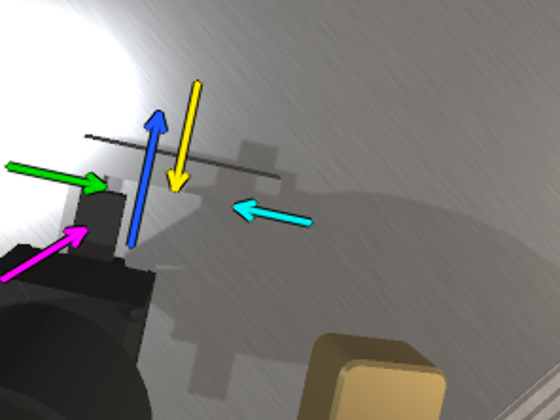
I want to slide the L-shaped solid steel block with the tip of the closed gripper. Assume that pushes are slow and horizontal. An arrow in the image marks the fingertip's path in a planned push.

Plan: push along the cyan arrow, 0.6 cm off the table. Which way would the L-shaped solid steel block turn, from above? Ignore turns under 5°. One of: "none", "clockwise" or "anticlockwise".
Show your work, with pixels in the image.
The push goes from (309, 222) to (237, 207).
In the image, it goes mostly left.
The center of mass is at (141, 192).
The push's line passes through the center of mass.
Pushing left, through the center of mass, slides it with almost no turn.
Answer: none
